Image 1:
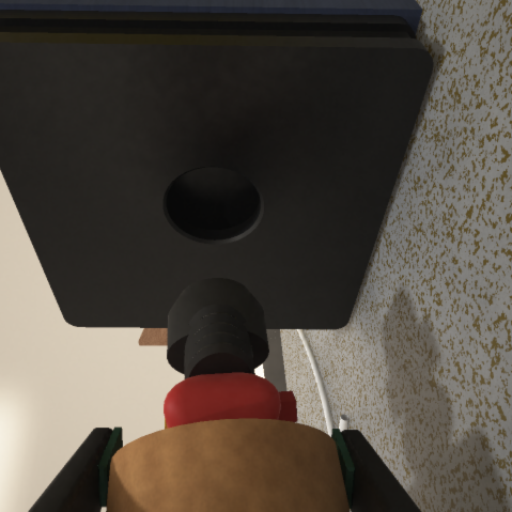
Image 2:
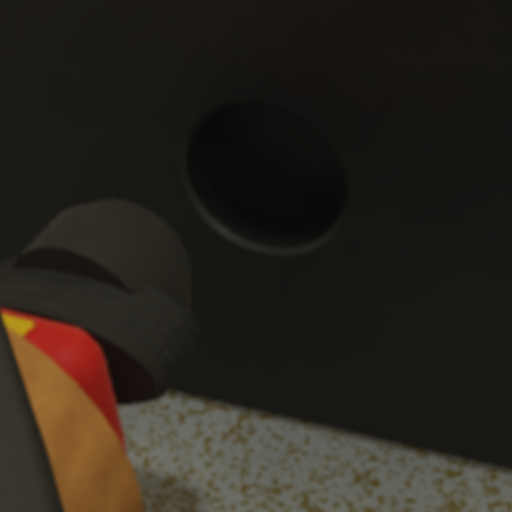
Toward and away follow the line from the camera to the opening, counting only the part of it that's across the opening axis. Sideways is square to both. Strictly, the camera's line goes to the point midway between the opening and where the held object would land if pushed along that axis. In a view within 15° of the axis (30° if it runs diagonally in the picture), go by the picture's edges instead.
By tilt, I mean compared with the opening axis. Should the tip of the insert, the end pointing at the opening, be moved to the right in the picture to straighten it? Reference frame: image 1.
Yes
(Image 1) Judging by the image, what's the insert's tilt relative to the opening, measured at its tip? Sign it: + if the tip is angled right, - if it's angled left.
-5°
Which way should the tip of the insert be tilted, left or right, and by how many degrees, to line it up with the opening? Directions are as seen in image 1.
Right, 5 degrees
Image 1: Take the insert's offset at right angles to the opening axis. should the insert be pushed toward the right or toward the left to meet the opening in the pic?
toward the left
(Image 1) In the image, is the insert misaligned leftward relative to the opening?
No
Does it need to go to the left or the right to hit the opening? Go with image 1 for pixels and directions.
left
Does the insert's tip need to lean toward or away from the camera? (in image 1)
It needs to lean away from the camera.
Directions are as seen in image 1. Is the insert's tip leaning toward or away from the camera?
It's leaning toward the camera.
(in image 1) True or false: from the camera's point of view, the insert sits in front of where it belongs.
False
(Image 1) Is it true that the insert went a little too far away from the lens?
Yes
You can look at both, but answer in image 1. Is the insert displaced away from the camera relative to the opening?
Yes
